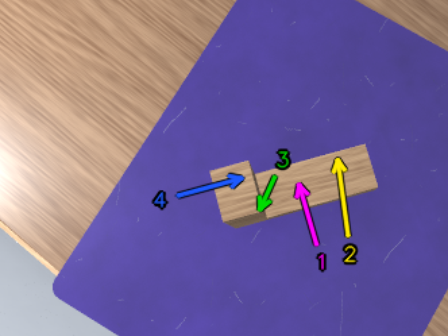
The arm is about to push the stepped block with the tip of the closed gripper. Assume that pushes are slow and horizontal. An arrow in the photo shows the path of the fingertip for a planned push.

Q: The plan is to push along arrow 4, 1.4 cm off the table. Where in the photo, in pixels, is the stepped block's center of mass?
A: (276, 190)

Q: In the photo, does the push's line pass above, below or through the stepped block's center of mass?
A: Above it

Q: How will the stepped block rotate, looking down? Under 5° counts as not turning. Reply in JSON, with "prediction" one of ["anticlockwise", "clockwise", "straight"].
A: {"prediction": "clockwise"}
